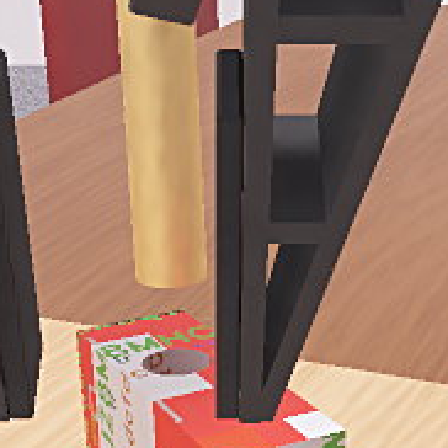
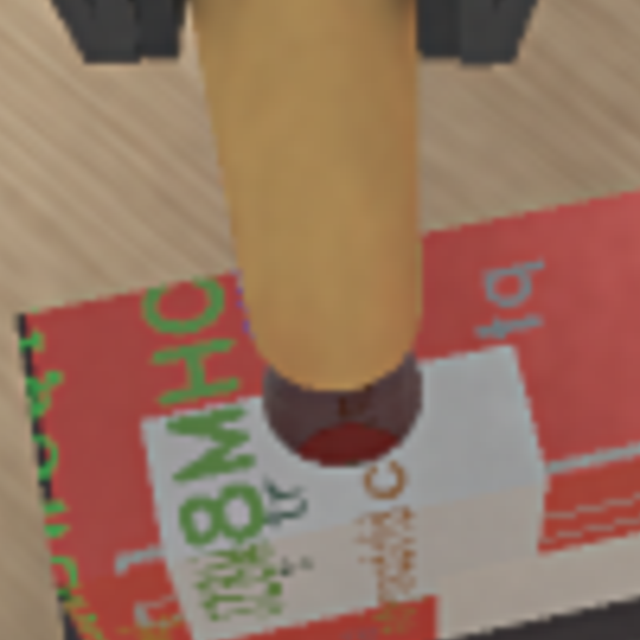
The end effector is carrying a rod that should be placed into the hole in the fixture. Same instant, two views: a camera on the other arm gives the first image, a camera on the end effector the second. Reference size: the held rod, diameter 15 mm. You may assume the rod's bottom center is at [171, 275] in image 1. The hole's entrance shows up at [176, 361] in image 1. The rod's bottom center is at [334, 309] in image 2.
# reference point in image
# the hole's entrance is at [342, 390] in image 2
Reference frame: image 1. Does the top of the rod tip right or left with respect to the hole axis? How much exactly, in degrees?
0°
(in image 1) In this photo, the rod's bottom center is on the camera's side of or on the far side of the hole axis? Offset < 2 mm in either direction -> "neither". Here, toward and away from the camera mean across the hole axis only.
neither
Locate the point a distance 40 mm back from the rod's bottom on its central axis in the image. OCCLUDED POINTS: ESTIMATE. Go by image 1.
[160, 82]
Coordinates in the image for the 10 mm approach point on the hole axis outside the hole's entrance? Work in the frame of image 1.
[174, 318]
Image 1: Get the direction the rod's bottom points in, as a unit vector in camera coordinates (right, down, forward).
[0.04, 0.89, 0.45]
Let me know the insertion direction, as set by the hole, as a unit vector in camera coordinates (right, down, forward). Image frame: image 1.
[0.04, 0.89, 0.45]
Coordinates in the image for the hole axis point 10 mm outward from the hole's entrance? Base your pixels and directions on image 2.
[338, 351]
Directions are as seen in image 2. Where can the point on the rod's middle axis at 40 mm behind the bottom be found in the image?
[313, 88]
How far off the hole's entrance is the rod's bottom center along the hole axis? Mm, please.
19.6 mm
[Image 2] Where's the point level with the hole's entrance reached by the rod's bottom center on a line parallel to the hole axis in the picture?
[342, 390]
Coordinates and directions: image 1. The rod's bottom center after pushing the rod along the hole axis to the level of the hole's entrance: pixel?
[176, 361]
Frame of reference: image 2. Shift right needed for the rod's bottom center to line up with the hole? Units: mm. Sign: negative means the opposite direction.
0.0
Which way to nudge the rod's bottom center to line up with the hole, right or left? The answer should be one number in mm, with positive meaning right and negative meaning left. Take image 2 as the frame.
0.0
